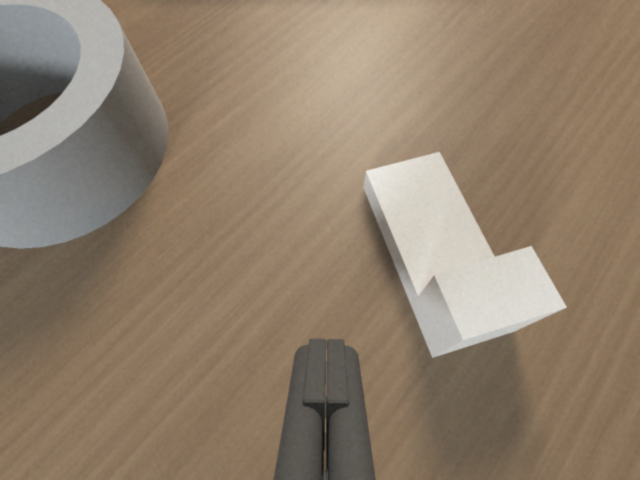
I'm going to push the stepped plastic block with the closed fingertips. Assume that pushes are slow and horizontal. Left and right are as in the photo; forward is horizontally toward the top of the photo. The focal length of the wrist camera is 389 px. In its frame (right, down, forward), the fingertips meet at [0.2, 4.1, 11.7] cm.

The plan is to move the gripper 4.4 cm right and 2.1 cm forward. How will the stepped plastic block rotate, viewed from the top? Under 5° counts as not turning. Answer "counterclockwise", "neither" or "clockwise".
counterclockwise

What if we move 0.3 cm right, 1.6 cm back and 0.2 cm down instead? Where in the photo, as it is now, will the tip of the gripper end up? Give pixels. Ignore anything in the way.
[336, 433]

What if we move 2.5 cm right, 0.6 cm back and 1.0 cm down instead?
[404, 397]

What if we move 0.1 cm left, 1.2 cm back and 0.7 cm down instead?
[322, 420]

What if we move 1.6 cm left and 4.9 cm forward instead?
[281, 228]

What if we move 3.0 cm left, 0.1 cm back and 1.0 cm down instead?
[234, 380]

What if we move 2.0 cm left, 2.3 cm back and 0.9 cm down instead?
[261, 459]
